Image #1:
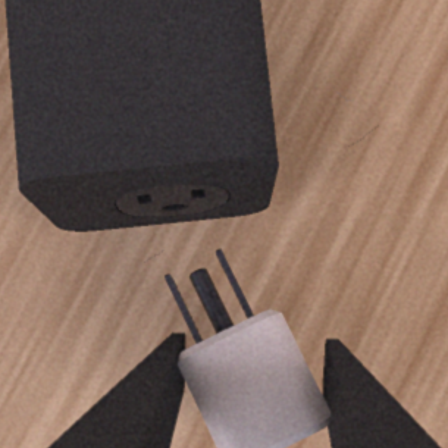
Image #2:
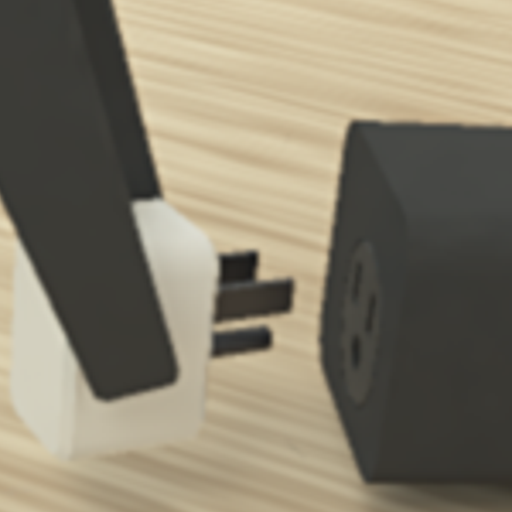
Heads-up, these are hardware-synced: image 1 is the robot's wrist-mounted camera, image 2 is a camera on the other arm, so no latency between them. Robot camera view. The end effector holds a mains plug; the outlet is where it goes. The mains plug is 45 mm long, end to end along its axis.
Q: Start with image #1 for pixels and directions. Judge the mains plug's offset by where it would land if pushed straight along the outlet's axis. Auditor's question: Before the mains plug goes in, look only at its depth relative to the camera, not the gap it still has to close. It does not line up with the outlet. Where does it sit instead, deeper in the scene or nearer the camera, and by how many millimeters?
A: Nearer the camera, 5 mm
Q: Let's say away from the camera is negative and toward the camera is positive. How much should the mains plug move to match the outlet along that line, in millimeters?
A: -5 mm
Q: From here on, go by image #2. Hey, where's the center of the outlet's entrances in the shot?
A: (359, 323)
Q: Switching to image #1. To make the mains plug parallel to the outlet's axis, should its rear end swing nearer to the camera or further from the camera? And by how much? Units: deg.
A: 2° further
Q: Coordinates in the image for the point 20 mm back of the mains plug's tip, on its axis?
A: (232, 344)
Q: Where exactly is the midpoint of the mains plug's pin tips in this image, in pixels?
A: (194, 267)
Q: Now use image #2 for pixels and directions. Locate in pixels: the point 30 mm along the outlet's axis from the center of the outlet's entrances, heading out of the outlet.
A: (196, 319)
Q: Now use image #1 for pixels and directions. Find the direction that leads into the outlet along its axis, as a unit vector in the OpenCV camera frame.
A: [-0.10, -0.99, 0.11]
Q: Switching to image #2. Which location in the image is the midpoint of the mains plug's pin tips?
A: (272, 307)
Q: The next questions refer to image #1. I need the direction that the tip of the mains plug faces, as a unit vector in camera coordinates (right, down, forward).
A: [-0.43, -0.89, 0.12]
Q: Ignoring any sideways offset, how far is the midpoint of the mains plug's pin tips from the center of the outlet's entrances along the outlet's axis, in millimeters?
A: 17 mm
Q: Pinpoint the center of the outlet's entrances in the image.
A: (173, 201)
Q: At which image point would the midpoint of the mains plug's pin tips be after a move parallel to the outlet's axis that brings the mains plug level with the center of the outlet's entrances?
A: (187, 195)
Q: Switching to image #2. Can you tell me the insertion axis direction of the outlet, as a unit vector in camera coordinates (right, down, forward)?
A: [0.99, 0.01, 0.16]
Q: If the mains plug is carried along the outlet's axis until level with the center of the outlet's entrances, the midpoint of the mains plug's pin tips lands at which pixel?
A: (367, 309)
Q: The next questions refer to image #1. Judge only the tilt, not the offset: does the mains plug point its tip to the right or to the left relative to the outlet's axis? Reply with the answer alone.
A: left
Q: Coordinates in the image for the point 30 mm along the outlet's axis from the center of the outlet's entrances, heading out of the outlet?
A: (184, 324)
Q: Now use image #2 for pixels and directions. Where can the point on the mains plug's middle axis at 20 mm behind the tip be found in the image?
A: (170, 321)
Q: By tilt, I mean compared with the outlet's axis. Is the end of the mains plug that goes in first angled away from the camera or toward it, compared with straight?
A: away
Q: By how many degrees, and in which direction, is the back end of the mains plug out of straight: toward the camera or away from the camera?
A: 18°, toward the camera
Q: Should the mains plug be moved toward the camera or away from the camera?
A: away from the camera
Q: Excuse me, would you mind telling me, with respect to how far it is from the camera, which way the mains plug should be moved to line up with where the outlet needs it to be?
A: Farther from the camera
